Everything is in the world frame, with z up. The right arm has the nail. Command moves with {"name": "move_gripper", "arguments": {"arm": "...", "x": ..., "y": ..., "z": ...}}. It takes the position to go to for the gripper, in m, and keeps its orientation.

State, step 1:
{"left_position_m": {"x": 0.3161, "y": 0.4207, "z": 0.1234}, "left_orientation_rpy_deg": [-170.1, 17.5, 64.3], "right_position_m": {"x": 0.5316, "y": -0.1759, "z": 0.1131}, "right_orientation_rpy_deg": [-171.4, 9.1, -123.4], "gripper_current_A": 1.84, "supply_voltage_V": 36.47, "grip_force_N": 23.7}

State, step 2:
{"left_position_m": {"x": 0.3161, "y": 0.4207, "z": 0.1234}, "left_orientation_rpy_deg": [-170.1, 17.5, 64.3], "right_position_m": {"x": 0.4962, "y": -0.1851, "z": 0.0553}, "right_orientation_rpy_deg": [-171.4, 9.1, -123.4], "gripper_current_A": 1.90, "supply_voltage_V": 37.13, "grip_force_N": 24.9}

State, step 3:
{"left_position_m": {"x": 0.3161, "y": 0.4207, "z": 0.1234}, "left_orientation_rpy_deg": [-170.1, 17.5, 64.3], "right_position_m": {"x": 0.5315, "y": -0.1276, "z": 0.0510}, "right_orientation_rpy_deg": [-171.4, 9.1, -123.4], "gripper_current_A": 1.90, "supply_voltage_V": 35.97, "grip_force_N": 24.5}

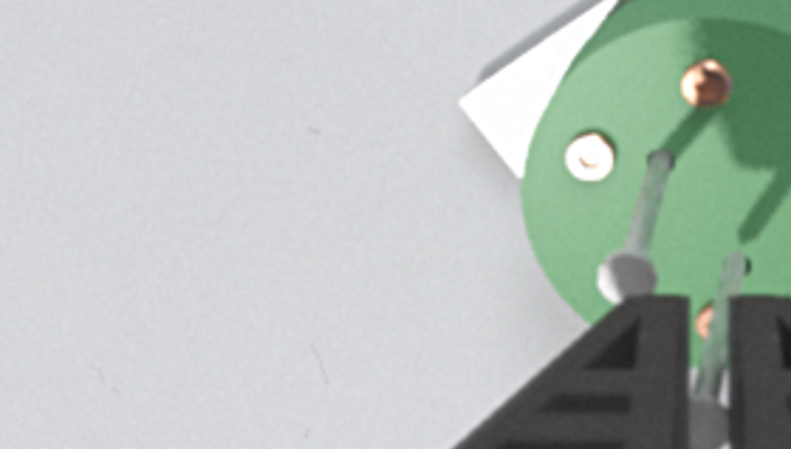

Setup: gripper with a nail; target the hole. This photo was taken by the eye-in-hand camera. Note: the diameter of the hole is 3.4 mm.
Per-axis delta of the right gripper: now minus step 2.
{"x": 0.0353, "y": 0.0575, "z": -0.0043}
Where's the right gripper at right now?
{"x": 0.5315, "y": -0.1276, "z": 0.0510}
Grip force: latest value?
24.5 N
